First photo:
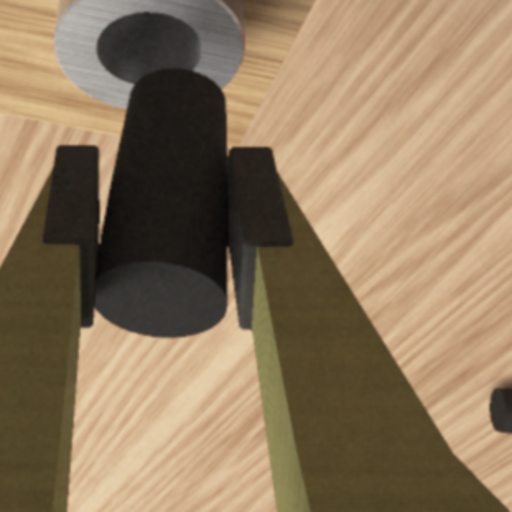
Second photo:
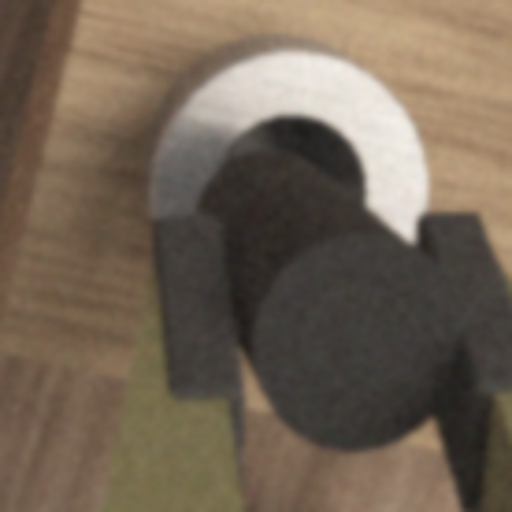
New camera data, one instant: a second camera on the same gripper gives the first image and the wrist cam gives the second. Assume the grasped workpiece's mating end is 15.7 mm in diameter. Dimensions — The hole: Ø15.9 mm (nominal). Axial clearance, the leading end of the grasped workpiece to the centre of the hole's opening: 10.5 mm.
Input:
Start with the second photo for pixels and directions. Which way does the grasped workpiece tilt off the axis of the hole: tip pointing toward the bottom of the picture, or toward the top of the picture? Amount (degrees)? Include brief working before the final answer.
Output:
Tip at (265, 221)
30 mm back along its center line: (350, 330)
If it were straight, that would be at (325, 325)
The difference has a component of 6.8 px toward the bottom of the picture
At about 13.06 px/mm, that's 6.8 / 13.06 = 0.5 mm
Its rear end leans asin(0.5 / 30) = 1° that way, so its tip points toward the top of the picture
Answer: Up, 1°
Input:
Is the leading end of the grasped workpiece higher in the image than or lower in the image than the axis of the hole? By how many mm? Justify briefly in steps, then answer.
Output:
Tip at (265, 221), hole at (291, 191)
Gap along the axis ≈ 10.5 mm
Pushed straight in, it lands at (249, 194)
Its miss has a component of 2.2 px toward the bottom of the picture
Scale that way ≈ 9.92 px/mm
Offset = 2.2 / 9.92 = 0.2 mm
Answer: Lower, 0.2 mm
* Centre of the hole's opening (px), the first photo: (149, 50)
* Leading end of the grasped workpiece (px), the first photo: (177, 102)
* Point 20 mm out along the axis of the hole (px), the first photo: (145, 155)
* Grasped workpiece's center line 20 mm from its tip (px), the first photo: (166, 216)
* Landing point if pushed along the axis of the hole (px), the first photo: (177, 50)
